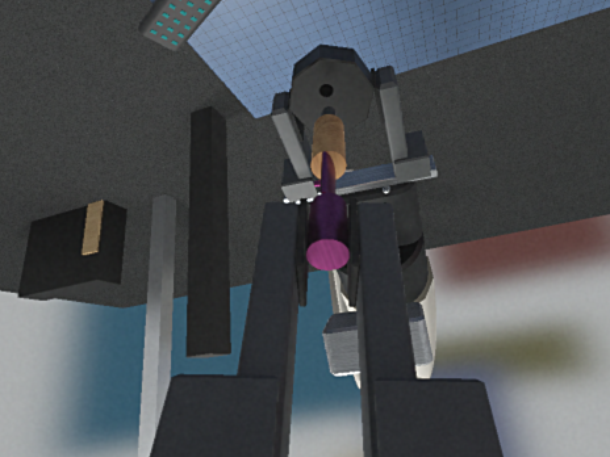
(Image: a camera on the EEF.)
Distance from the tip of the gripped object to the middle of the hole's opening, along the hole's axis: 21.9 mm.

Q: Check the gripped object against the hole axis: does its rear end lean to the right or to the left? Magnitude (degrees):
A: 0 degrees

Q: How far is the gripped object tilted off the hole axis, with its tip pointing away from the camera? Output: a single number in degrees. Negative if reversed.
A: 7

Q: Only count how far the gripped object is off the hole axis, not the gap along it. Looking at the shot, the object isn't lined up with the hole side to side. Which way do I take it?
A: Left

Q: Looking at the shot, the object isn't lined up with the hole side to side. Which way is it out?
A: Right
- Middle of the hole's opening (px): (326, 90)
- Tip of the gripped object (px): (328, 113)
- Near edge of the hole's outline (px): (326, 84)
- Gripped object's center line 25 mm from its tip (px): (328, 139)
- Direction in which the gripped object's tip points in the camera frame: [0.02, -0.60, 0.80]
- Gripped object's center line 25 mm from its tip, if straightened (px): (328, 145)
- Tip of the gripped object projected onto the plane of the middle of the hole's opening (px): (329, 89)
